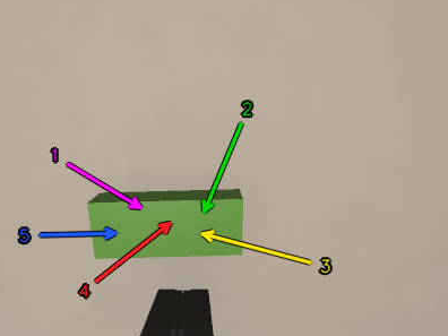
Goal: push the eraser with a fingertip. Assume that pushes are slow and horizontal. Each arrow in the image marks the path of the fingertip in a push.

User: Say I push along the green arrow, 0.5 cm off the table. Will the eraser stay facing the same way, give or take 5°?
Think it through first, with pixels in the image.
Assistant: The push goes from (241, 124) to (204, 211).
In the image, it goes mostly down.
The center of mass is at (169, 222).
The push's line passes right of the center of mass.
Pushing down, right of the center of mass, turns it clockwise.
Answer: No
